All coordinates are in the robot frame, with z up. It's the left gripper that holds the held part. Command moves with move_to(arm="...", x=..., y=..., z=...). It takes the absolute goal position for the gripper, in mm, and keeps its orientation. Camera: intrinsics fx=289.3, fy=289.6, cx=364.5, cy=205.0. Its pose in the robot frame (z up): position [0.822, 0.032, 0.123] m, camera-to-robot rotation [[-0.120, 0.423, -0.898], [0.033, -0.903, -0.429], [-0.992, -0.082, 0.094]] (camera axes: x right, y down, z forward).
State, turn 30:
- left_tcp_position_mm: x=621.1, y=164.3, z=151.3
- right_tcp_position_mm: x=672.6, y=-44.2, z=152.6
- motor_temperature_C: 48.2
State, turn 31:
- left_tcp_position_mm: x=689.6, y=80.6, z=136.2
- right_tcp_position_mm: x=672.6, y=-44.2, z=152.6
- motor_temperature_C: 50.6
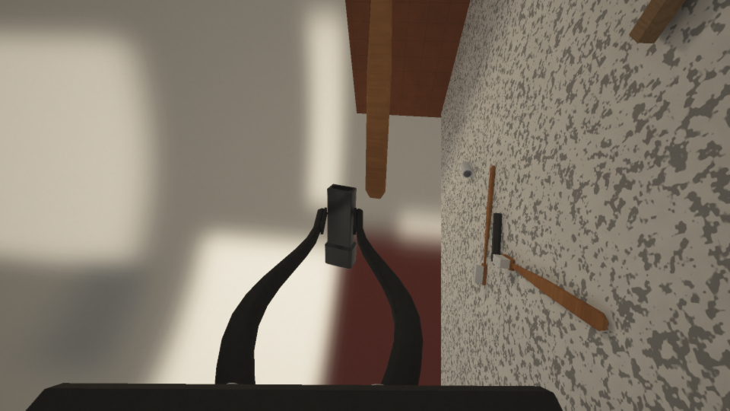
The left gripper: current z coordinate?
136.2 mm

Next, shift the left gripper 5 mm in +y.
move_to(arm="left", x=689.6, y=85.6, z=136.2)
